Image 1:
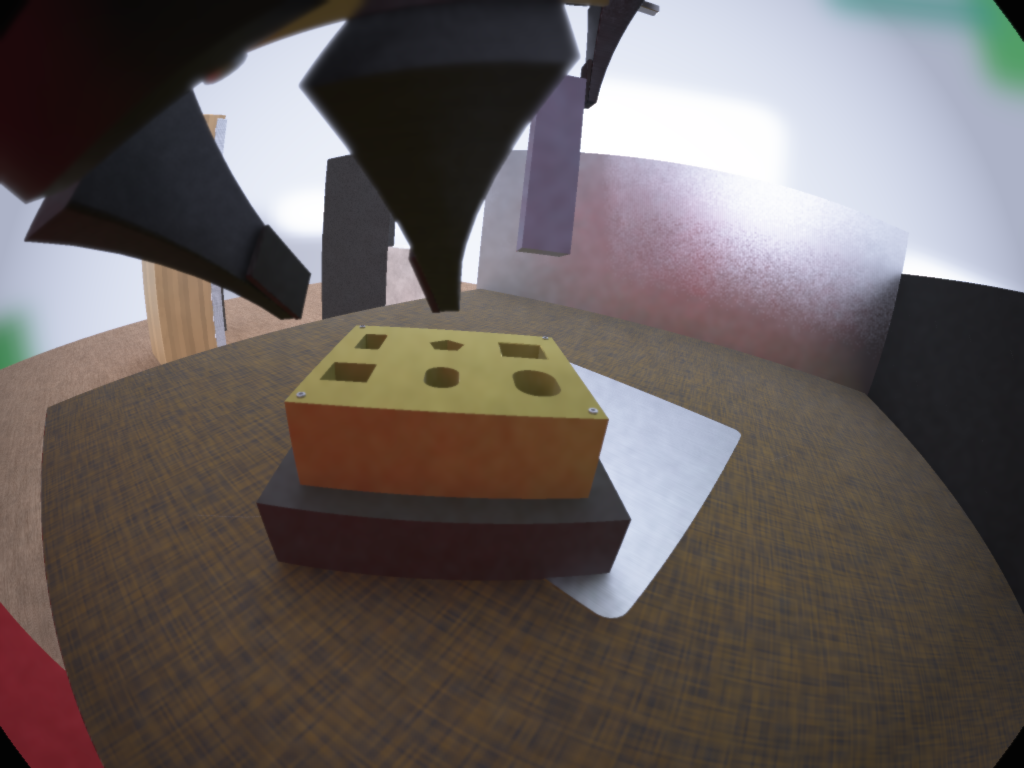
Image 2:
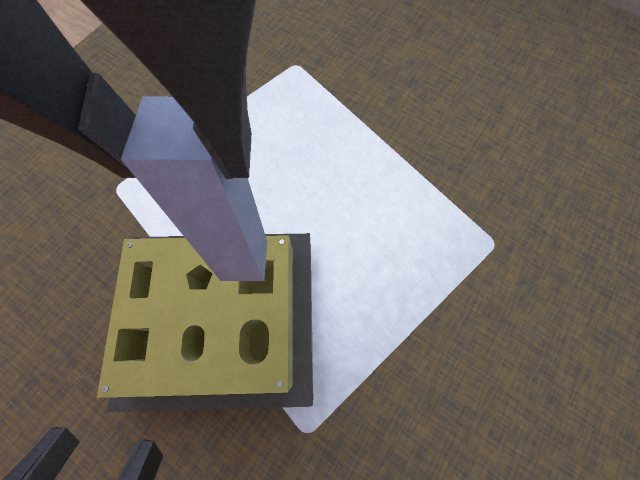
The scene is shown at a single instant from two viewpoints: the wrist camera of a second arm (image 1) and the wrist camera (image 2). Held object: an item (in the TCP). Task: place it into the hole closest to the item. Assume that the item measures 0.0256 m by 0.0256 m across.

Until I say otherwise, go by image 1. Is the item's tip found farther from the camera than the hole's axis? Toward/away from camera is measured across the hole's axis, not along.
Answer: no
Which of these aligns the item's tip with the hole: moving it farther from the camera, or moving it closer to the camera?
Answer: farther
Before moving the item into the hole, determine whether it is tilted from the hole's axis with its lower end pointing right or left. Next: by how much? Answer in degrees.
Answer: 1° right
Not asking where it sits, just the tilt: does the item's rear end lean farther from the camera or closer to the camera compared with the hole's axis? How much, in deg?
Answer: 8° farther
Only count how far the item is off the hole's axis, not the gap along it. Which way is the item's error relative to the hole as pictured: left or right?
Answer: Right
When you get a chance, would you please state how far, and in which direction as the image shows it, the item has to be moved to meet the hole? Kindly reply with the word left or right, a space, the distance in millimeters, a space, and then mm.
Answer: left 4.0 mm
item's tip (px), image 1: [541, 252]
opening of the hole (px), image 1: [522, 350]
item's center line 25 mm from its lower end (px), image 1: [546, 208]
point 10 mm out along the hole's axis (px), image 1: [524, 334]
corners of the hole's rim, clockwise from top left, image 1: [498, 342], [539, 345], [548, 359], [502, 356]
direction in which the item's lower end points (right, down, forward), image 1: [-0.10, 0.96, 0.25]
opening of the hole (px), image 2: [256, 276]
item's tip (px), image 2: [244, 260]
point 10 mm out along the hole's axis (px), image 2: [253, 274]
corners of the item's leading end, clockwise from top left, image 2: [225, 241], [267, 241], [264, 281], [220, 280]
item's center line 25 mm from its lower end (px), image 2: [235, 242]
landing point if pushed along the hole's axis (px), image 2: [261, 279]
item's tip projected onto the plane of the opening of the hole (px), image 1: [529, 351]
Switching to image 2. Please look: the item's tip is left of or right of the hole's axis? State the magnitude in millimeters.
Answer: 3.7 mm right
